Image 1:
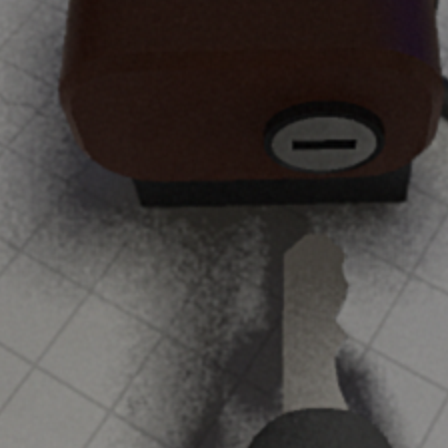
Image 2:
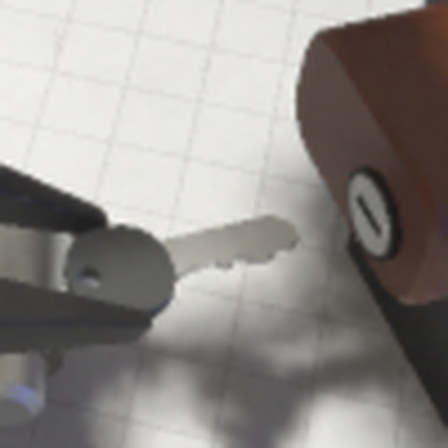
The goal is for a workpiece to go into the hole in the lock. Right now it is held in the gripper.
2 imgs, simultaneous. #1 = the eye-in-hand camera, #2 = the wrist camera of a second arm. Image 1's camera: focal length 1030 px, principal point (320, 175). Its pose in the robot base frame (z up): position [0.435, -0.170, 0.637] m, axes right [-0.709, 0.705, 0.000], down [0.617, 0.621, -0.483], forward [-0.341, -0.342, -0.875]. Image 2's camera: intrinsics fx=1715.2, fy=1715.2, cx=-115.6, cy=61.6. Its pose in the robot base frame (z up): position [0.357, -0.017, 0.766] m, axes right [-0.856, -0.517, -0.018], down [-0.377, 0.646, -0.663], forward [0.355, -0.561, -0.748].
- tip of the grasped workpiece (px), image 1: (315, 238)
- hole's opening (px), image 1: (324, 144)
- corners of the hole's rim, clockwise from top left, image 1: (291, 140), (356, 138), (356, 148), (292, 150)
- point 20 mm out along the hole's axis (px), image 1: (328, 272)
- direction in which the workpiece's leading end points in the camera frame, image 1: [-0.02, -0.88, 0.48]
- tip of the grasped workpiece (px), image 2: (294, 233)
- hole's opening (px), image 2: (369, 215)
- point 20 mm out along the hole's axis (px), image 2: (268, 239)
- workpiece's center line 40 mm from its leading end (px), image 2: (89, 281)
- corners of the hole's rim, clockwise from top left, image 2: (359, 191), (381, 230), (378, 239), (356, 200)
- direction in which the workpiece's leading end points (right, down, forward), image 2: [0.97, -0.20, 0.16]
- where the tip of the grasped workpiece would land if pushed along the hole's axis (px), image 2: (362, 216)
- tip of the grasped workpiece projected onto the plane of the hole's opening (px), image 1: (313, 153)

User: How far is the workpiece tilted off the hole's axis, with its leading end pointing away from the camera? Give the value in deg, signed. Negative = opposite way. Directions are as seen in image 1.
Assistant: 0

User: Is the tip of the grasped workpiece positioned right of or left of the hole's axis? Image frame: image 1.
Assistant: left

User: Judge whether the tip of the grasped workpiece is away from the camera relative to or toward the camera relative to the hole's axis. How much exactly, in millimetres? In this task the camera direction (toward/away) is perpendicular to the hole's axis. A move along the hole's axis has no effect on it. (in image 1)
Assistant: away, 2 mm

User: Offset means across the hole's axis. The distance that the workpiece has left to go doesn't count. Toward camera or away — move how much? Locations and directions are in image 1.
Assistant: 2 mm toward the camera.
